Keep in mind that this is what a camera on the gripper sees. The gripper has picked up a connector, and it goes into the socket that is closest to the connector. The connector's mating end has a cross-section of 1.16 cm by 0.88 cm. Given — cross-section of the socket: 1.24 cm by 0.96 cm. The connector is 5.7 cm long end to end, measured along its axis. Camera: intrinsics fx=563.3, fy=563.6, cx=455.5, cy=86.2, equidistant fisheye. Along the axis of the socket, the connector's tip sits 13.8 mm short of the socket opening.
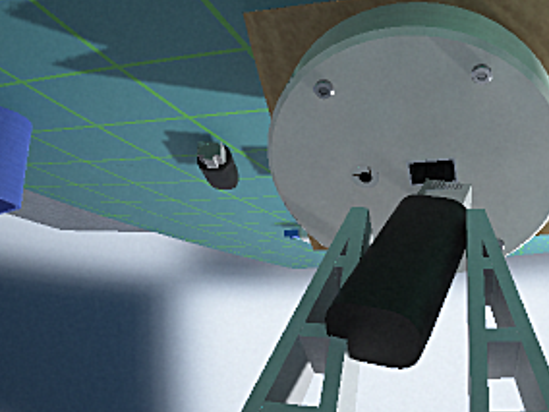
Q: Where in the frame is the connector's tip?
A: (449, 193)
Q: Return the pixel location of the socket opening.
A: (432, 172)
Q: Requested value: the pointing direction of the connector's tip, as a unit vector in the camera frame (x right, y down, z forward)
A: [0.22, -0.26, 0.94]
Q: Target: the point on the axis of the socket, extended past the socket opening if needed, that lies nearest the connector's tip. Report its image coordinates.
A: (431, 203)
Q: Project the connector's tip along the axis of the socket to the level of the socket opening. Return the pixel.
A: (449, 161)
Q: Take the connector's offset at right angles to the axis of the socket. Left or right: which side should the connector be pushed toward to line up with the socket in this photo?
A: left
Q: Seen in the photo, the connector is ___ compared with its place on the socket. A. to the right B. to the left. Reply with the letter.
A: A
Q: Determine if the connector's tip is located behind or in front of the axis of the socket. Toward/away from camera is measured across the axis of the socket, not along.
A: in front
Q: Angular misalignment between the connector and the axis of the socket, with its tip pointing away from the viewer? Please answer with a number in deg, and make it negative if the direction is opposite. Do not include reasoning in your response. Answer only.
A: 11.4
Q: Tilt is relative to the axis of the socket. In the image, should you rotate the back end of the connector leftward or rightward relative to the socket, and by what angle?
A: Rightward, 13.4°
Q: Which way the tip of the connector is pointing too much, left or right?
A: It points too much to the right.
